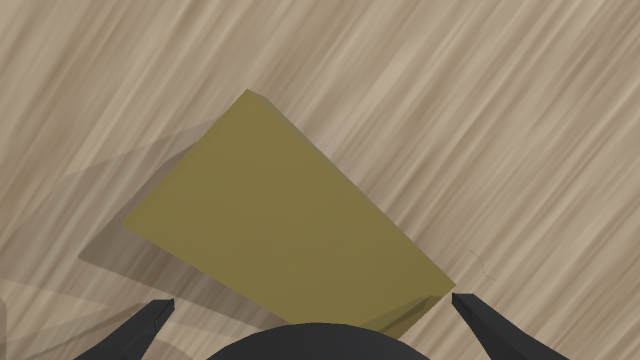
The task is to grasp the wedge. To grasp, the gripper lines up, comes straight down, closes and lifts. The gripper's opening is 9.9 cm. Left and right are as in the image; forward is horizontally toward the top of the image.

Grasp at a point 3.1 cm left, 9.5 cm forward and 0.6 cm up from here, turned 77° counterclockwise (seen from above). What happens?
A finger hits the wedge on the way in.
